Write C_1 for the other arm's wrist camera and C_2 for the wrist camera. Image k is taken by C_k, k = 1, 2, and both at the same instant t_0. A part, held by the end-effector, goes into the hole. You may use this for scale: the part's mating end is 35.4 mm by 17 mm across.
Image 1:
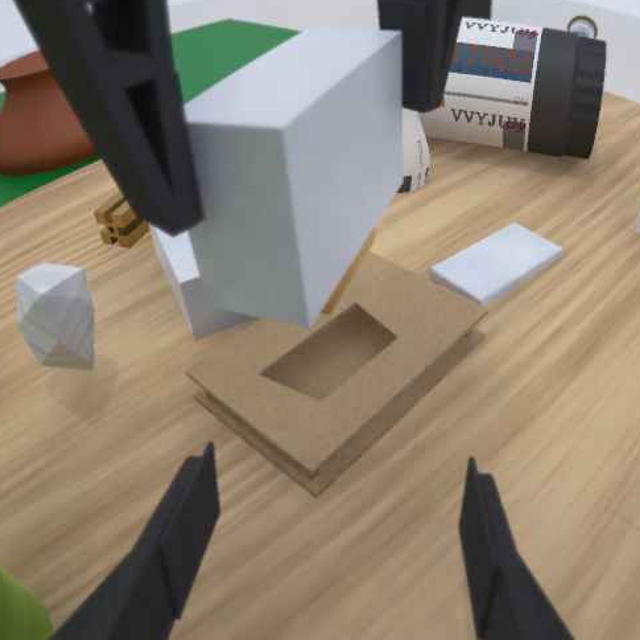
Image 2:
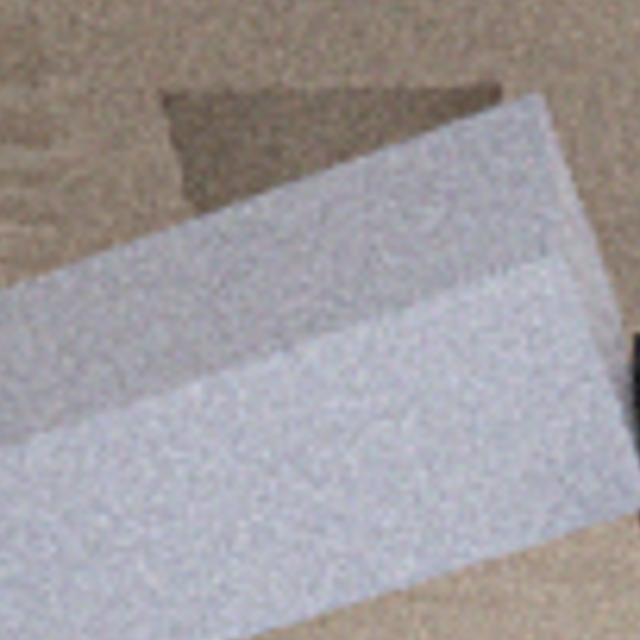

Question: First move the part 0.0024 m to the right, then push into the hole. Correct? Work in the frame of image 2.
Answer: Not yet. Turn the part 21 deg clockwise, as seen from its tail end. Then make that move, and slide it straight in.
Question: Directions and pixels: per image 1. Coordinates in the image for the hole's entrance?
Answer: (334, 351)
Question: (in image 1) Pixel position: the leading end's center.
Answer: (320, 270)
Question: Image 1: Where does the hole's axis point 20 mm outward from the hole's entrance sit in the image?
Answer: (330, 291)
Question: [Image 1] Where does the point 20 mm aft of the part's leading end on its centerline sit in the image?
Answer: (312, 195)
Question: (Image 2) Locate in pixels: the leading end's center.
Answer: (303, 263)
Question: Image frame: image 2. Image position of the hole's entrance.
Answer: (332, 171)
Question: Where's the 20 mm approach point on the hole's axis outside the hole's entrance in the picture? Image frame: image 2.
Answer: (329, 236)
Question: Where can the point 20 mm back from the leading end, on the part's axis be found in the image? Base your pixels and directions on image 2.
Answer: (289, 346)
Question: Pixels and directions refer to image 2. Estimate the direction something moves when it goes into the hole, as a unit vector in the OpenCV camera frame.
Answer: [0.00, -0.46, 0.89]
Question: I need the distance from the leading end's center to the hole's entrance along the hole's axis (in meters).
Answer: 0.0278
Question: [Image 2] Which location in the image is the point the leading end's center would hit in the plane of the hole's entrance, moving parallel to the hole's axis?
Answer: (311, 170)
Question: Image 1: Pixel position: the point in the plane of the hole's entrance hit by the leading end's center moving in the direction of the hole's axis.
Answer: (328, 356)
